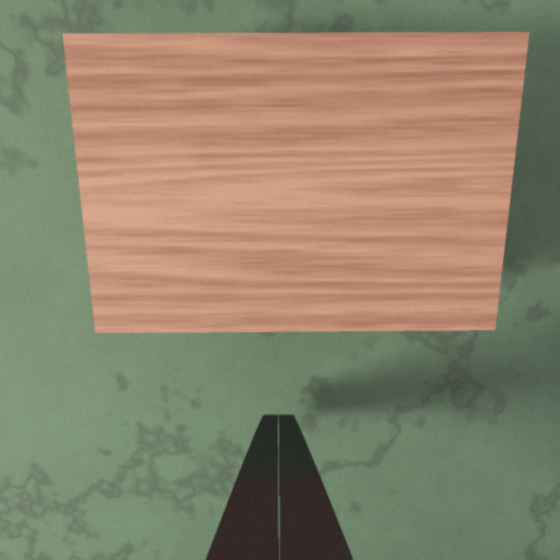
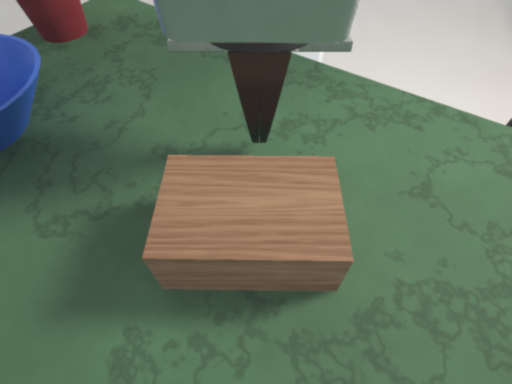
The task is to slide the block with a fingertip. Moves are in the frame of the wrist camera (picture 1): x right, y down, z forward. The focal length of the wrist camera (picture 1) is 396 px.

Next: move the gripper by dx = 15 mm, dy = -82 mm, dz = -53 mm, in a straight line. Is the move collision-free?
No.
